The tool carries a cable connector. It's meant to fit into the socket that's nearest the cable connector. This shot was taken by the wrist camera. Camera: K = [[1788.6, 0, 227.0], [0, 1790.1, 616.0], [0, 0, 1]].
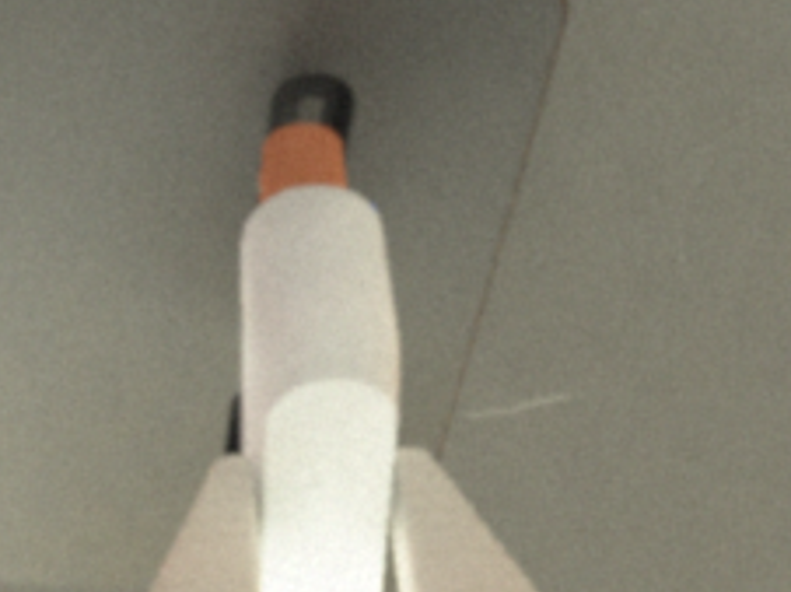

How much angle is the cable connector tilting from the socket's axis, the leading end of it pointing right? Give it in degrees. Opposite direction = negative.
-2
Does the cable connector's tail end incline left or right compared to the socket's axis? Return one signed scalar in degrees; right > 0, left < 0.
2
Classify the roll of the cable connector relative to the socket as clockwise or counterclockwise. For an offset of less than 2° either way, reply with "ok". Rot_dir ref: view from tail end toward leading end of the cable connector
counterclockwise
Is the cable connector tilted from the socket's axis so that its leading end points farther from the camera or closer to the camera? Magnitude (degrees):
farther, 4°
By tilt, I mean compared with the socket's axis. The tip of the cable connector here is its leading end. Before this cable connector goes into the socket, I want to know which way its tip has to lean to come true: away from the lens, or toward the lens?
Toward the lens
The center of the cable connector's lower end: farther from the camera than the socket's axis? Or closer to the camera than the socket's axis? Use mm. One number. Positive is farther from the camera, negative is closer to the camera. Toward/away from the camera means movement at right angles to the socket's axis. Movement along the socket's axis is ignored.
0.2
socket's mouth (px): [296, 206]
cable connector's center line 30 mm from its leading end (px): [323, 497]
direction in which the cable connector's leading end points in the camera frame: [-0.05, -0.79, 0.61]
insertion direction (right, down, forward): [-0.01, -0.83, 0.56]
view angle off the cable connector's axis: 41°
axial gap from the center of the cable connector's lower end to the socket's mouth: 7.0 mm
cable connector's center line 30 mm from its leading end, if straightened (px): [310, 512]
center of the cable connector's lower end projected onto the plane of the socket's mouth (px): [295, 207]
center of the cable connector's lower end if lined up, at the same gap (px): [299, 258]
